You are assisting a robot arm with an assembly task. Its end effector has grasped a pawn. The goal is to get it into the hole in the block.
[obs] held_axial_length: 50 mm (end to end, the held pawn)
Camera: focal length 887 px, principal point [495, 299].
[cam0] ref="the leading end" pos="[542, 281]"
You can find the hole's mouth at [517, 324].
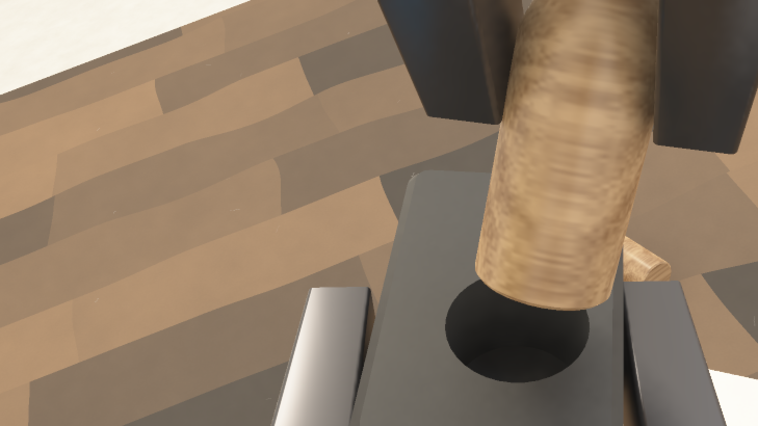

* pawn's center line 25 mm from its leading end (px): [591, 52]
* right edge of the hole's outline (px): [589, 325]
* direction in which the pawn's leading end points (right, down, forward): [-0.18, 0.90, 0.40]
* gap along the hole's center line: 9 mm
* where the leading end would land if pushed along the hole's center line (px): [540, 331]
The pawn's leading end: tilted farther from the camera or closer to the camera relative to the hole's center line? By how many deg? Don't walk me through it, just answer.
closer, 25°
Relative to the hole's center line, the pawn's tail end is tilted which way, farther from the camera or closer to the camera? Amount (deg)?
farther, 25°
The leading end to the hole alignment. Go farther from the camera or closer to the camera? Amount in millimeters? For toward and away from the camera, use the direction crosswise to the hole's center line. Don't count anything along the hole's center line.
farther, 1 mm
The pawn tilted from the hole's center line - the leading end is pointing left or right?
left
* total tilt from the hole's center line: 27°
